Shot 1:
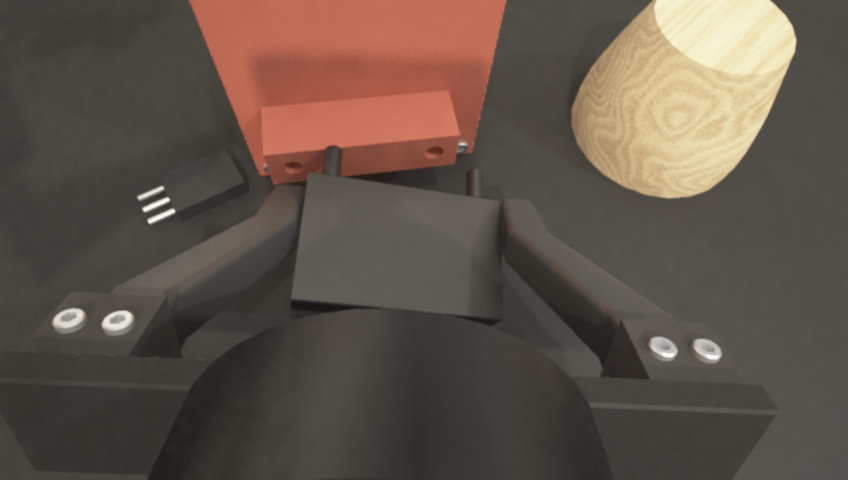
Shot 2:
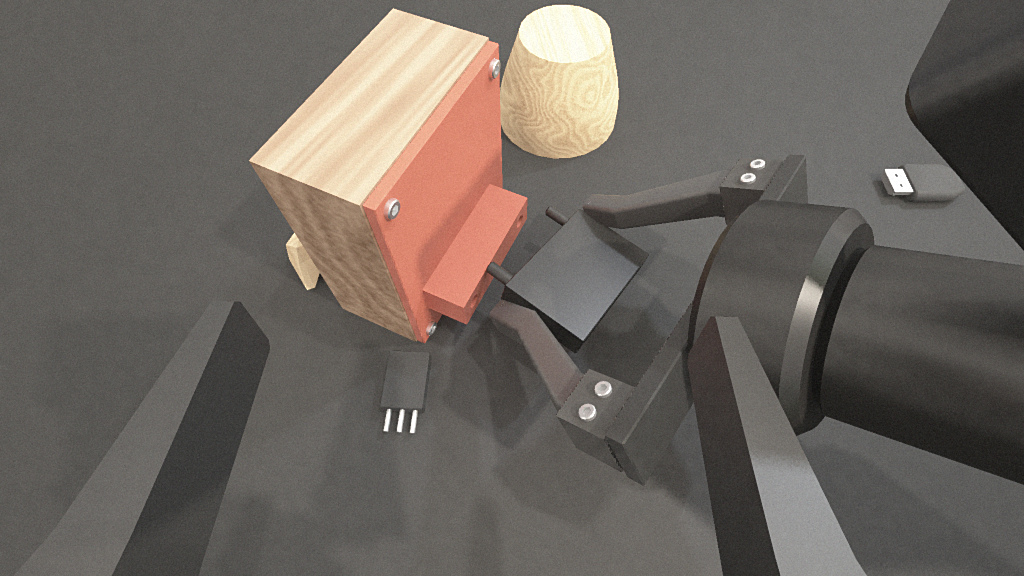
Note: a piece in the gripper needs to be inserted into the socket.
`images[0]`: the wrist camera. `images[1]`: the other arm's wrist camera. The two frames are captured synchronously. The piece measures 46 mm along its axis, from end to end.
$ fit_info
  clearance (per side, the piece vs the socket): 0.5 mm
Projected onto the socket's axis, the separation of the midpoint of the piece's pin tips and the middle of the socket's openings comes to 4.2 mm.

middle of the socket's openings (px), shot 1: [365, 160]
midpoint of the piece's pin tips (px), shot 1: [406, 160]
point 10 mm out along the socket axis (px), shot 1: [369, 188]
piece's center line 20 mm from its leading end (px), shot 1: [403, 223]
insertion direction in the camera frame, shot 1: [-0.17, -0.88, 0.45]
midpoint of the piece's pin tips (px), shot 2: [520, 236]
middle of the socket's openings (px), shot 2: [498, 259]
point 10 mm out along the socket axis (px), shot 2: [520, 268]
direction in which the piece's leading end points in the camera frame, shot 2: [-0.80, -0.57, 0.20]
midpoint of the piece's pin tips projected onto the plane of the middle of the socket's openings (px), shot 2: [510, 232]
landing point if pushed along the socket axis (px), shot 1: [404, 148]
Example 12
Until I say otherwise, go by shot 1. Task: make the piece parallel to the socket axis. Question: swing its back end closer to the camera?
yes
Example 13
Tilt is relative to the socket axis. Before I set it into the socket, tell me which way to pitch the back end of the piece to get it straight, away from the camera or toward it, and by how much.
Toward the camera by 5°
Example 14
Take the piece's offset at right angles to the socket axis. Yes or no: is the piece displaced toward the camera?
Yes
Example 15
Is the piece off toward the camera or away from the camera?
toward the camera
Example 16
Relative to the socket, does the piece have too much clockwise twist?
Yes.
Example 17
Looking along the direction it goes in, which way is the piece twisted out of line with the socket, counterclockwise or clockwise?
It's twisted 11° clockwise out of line.
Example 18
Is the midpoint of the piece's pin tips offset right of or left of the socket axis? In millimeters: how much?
11.9 mm right
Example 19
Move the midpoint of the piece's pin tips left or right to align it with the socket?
left
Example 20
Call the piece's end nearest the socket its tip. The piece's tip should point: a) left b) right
a
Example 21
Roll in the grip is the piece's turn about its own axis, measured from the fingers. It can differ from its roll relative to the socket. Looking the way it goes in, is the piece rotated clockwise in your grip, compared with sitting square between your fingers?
Yes
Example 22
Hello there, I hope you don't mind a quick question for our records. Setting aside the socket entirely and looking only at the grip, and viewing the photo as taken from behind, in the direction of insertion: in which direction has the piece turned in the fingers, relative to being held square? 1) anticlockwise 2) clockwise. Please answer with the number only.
2
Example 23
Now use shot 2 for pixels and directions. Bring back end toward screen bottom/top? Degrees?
Toward screen top, 13°
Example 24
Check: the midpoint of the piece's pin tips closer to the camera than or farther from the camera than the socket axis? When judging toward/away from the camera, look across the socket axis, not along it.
farther
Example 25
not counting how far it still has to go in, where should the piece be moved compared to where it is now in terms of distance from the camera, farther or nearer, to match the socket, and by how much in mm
nearer, 2.9 mm
